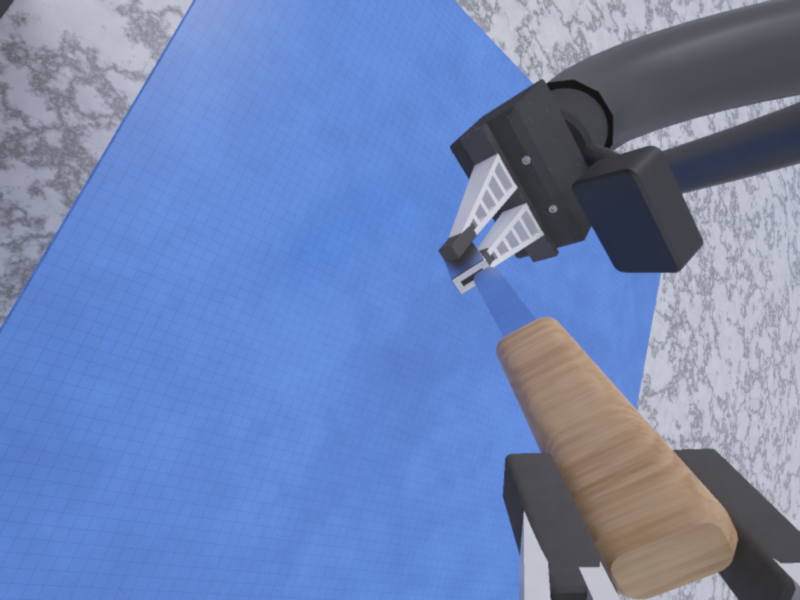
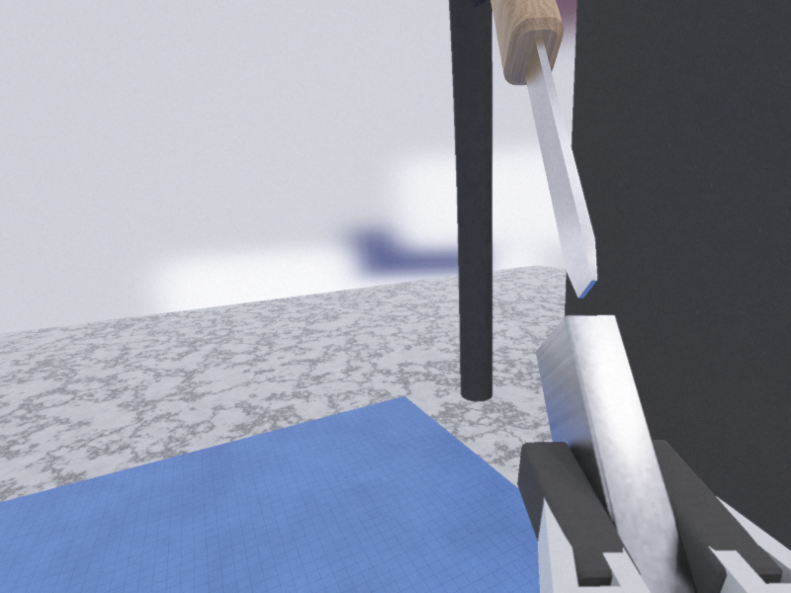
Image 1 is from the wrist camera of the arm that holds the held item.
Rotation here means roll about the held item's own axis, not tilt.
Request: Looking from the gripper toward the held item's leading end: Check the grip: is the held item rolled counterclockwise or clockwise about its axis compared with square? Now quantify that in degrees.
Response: Counterclockwise, 30.4 degrees
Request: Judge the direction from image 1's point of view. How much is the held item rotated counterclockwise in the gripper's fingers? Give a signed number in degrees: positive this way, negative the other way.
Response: 30.4
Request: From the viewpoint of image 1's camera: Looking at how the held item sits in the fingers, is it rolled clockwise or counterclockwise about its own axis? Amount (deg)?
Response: Counterclockwise, 30.4 degrees
